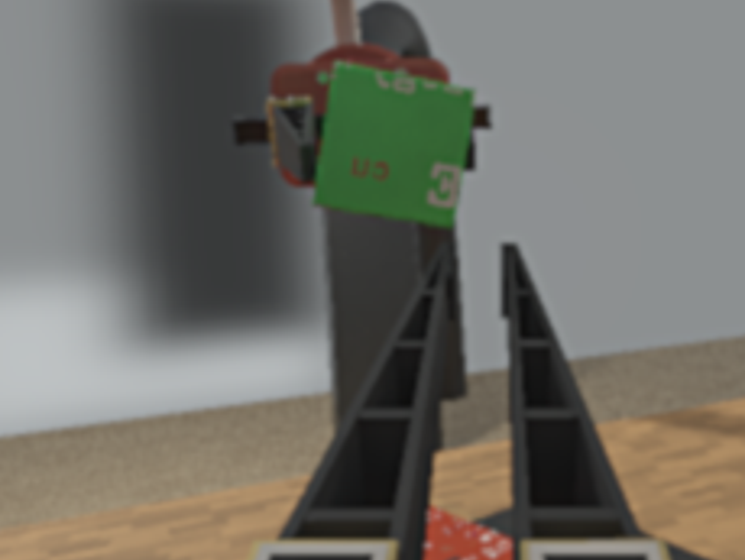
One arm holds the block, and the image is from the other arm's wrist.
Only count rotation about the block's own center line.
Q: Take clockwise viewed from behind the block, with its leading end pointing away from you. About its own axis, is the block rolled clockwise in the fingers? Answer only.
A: No

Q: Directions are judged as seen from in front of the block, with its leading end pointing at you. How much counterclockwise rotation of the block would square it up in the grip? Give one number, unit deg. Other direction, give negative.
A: 14
